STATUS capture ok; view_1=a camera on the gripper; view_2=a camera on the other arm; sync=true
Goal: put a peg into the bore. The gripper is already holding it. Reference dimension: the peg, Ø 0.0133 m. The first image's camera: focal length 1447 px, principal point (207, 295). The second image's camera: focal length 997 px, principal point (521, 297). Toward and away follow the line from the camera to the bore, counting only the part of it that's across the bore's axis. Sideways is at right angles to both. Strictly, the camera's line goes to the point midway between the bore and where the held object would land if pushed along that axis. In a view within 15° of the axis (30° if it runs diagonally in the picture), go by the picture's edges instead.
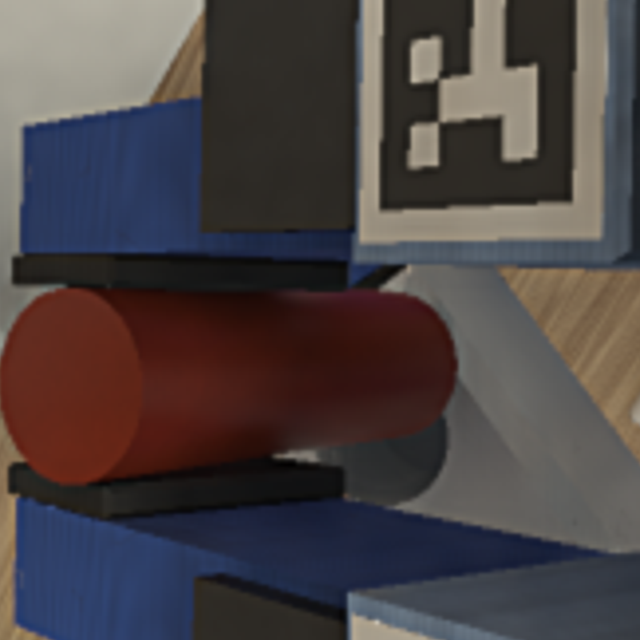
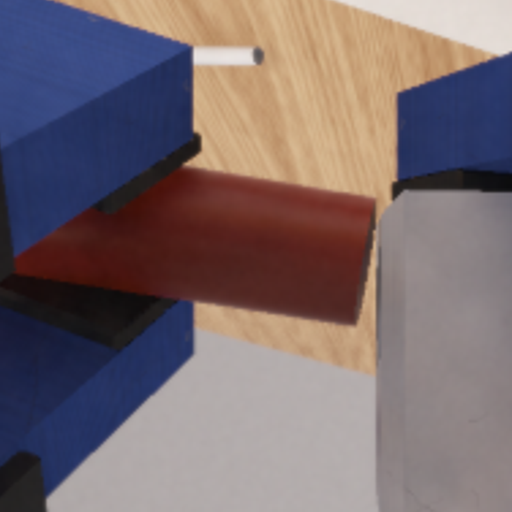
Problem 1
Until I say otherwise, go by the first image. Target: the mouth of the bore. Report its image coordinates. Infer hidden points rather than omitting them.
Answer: (377, 433)
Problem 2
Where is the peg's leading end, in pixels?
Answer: (392, 364)
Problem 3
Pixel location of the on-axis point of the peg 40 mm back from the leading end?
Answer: (97, 383)
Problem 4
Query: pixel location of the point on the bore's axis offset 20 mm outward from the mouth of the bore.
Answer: (285, 475)
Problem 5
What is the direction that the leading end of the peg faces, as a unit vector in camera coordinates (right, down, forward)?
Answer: [0.61, 0.00, 0.79]
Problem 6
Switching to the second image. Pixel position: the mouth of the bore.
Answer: (378, 303)
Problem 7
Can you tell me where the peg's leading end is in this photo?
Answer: (366, 262)
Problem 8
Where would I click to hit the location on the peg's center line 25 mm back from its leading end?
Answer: (112, 220)
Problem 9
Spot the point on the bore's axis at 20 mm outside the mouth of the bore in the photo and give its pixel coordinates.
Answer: (181, 303)
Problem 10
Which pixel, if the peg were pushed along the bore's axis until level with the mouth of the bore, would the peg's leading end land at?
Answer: (379, 262)
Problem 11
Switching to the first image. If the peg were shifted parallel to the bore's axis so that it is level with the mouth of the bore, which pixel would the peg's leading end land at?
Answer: (397, 362)
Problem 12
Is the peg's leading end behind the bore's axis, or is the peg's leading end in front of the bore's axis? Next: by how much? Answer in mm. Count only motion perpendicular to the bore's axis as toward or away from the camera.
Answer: in front, 4.5 mm
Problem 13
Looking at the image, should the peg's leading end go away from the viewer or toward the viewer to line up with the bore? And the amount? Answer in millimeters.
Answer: away, 4.5 mm
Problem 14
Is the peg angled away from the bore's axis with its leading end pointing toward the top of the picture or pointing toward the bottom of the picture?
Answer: down
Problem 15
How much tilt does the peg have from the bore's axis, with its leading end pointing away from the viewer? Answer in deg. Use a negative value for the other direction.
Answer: -7
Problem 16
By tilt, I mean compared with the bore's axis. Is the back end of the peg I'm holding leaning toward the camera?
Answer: No.
